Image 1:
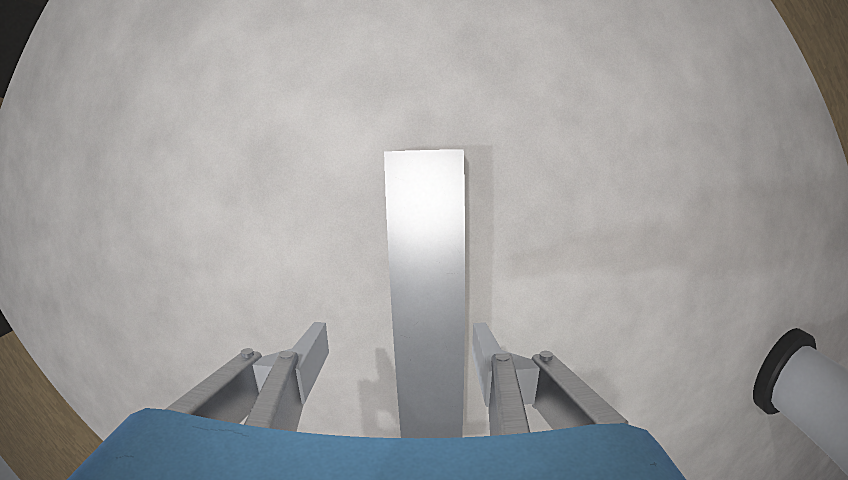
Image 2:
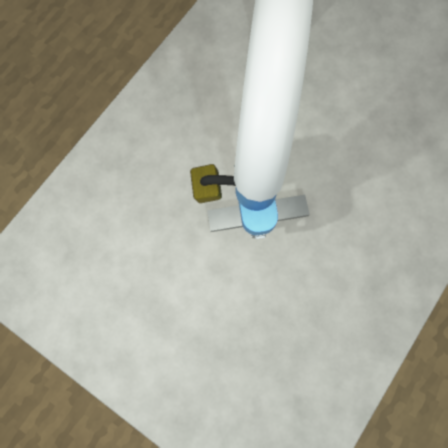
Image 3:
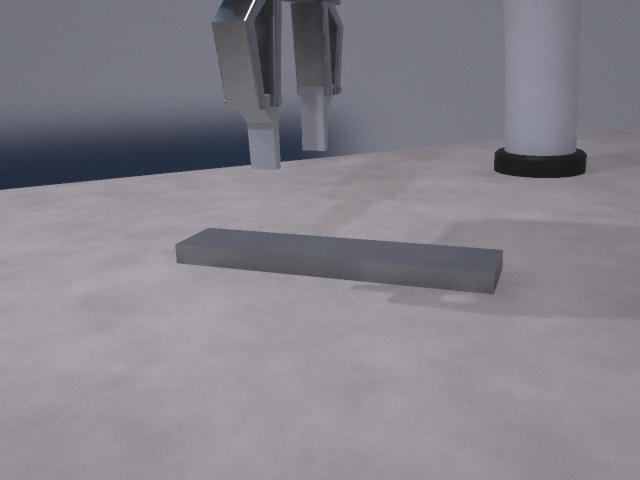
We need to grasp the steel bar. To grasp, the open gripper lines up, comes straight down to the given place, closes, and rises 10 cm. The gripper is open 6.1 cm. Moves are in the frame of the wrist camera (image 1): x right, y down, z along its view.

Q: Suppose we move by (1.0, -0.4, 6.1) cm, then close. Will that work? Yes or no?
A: Yes

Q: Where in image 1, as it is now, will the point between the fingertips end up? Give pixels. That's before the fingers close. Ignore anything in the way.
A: (422, 305)

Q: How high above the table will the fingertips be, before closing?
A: 0.6 cm
